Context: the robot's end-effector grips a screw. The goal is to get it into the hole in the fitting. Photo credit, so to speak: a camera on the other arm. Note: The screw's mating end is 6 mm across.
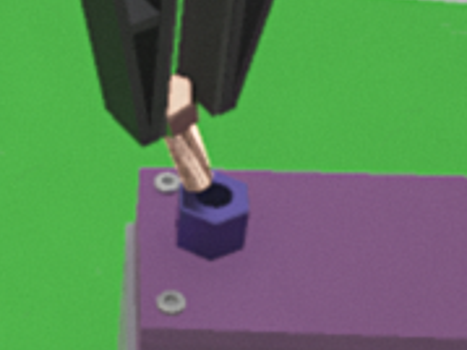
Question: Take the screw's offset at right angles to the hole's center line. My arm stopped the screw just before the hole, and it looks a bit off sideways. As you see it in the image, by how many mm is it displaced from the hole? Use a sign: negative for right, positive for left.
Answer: +3.5 mm

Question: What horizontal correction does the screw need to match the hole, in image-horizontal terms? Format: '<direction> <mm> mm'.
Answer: right 3.5 mm

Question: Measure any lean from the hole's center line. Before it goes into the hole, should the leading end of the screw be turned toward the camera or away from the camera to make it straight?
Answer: toward

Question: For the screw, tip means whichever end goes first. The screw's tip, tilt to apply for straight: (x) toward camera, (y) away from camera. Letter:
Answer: x

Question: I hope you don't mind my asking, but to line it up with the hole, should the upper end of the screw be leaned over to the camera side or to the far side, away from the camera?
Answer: Far side

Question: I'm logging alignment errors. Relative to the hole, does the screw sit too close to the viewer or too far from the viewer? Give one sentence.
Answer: It sits too far from the viewer.

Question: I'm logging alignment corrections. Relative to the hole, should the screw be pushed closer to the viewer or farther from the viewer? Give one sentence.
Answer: It should be pushed closer to the viewer.

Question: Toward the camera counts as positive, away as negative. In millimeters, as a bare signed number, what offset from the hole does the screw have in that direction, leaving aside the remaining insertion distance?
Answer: -1.8

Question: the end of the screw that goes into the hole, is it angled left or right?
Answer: right

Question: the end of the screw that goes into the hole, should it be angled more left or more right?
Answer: left

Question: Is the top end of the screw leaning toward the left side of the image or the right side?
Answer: Left side
